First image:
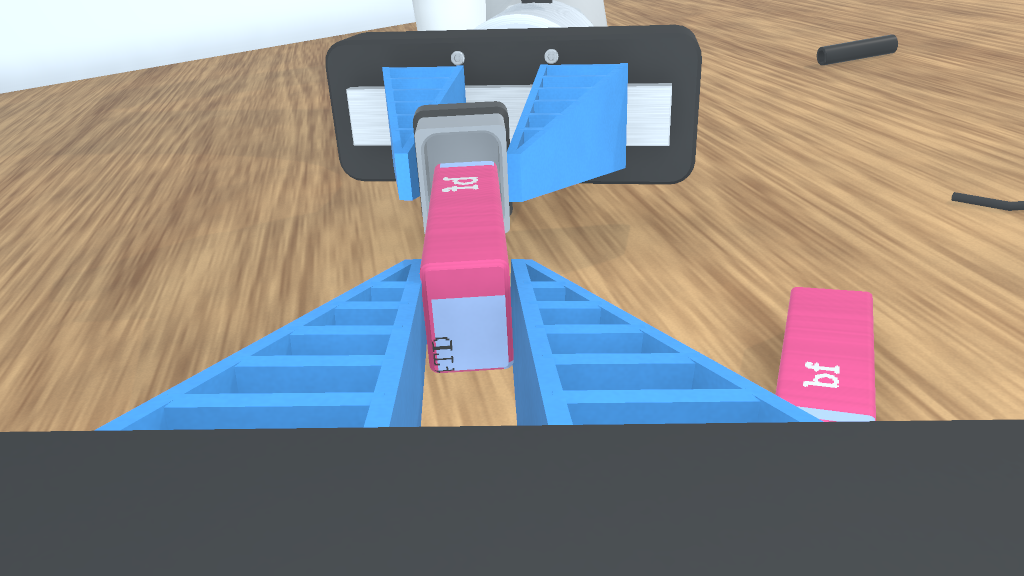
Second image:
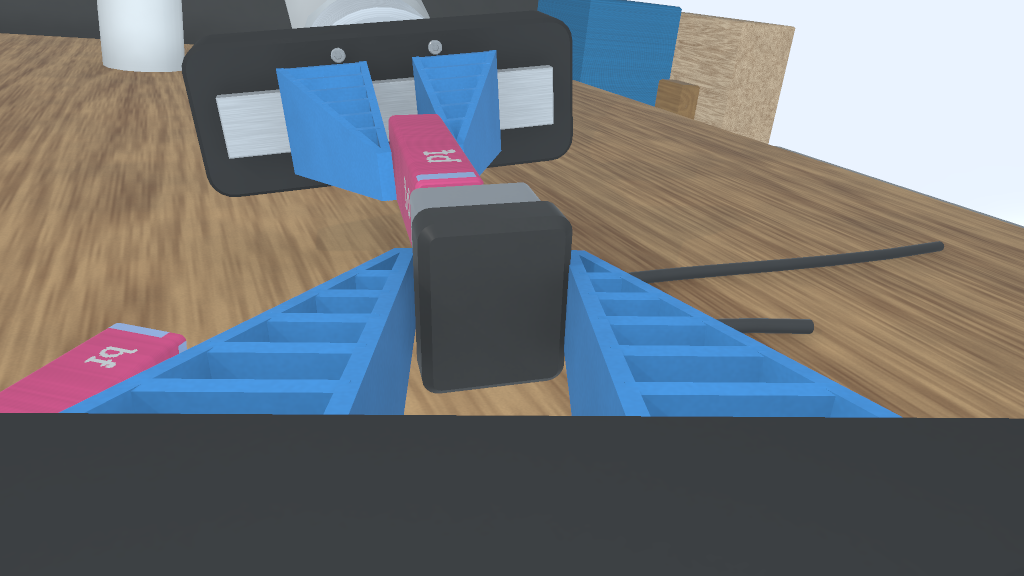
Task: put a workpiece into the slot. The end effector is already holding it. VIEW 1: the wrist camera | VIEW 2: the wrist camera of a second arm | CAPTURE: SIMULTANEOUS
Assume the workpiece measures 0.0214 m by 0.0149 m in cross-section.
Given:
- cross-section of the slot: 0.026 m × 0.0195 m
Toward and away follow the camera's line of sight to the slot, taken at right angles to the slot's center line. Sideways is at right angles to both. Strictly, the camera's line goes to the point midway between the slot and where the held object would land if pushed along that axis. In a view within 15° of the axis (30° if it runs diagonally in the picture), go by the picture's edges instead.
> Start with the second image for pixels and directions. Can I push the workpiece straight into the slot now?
Yes. It's lined up and straight, so push it straight in.
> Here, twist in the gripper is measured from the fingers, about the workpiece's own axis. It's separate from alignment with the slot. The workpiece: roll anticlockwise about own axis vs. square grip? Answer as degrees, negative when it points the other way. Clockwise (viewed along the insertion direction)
4
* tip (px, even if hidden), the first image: (468, 203)
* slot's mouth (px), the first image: (463, 183)
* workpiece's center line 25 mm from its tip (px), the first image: (468, 242)
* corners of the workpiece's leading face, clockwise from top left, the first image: (438, 166), (492, 163), (496, 239), (444, 242)
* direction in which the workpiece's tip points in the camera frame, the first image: [-0.05, -0.43, 0.90]
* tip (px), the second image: (450, 226)
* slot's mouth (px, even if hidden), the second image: (471, 256)
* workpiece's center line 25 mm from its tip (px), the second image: (433, 189)
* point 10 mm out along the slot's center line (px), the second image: (462, 237)
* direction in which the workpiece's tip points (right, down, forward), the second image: [0.24, 0.43, -0.87]
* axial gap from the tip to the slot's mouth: 16.9 mm
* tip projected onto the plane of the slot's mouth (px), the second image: (465, 257)
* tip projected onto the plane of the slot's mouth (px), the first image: (468, 182)
